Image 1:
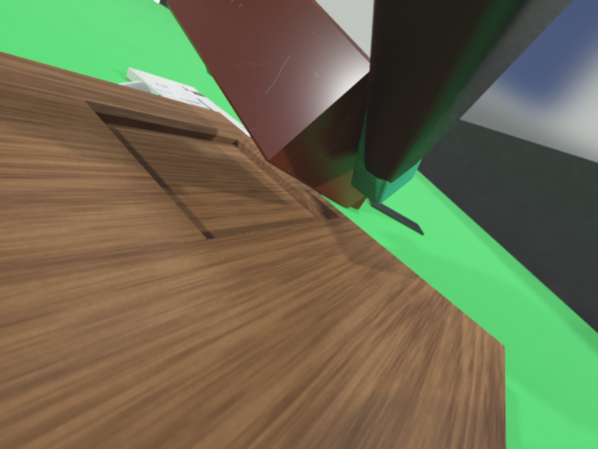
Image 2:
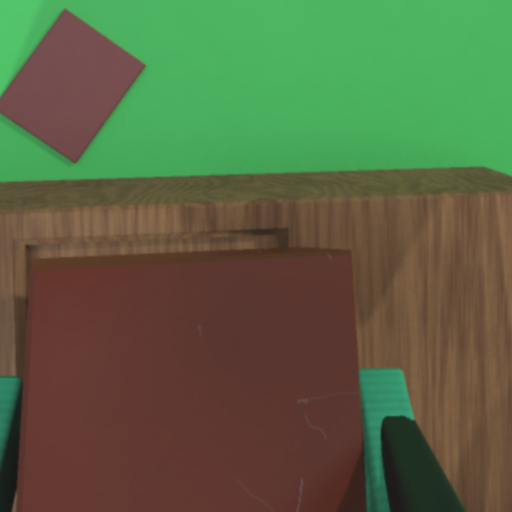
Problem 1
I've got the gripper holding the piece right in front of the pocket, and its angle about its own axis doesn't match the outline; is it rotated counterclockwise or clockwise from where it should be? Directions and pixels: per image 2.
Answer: It's rotated 2.5° clockwise from where it should be.
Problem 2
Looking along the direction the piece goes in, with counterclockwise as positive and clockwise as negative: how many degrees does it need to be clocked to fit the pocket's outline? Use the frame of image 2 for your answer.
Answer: 2.5°
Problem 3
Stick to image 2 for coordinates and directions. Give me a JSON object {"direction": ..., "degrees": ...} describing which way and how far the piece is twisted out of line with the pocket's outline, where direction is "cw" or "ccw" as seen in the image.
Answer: {"direction": "cw", "degrees": 2.5}
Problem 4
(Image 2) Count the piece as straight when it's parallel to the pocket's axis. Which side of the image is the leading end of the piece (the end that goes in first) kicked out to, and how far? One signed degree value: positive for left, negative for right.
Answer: 12.8°
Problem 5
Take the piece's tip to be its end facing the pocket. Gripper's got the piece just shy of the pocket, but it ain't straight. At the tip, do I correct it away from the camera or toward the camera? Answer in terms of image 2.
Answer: Toward
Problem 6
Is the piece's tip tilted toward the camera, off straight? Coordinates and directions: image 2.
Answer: No.
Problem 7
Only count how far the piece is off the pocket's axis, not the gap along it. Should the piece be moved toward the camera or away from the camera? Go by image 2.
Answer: away from the camera
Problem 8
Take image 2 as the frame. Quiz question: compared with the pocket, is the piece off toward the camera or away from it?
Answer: Toward it
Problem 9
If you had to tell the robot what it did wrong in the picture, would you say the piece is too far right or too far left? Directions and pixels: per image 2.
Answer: I'd say it's too far right.
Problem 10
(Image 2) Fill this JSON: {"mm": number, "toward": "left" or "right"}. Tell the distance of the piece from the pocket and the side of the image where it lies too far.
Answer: {"mm": 3.6, "toward": "right"}
